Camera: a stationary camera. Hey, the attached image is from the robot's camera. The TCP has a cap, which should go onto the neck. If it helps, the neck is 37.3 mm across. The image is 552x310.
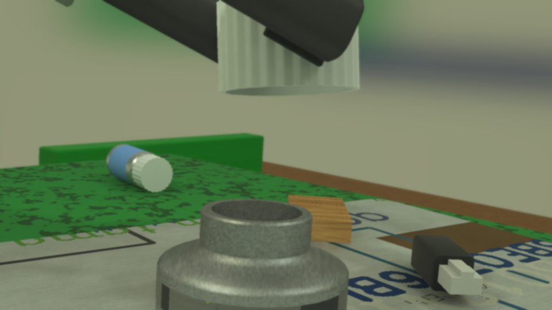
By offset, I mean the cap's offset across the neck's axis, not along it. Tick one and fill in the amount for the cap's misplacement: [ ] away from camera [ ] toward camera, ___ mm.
Toward camera, 20.2 mm
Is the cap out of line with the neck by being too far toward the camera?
Yes
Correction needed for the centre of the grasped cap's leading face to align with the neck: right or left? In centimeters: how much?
0.77 cm left
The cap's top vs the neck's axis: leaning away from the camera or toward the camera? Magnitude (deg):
7.5 degrees away
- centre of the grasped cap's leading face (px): (289, 91)
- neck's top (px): (257, 210)
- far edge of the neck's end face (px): (258, 199)
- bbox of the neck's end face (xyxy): [203, 198, 310, 223]
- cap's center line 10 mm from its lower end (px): (288, 57)
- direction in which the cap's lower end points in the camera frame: [0.03, 1.00, 0.01]
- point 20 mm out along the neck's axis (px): (260, 150)
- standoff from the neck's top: 4.13 cm
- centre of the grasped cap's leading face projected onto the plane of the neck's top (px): (280, 226)
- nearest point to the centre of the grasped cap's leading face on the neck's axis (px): (264, 86)
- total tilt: 9.0 degrees
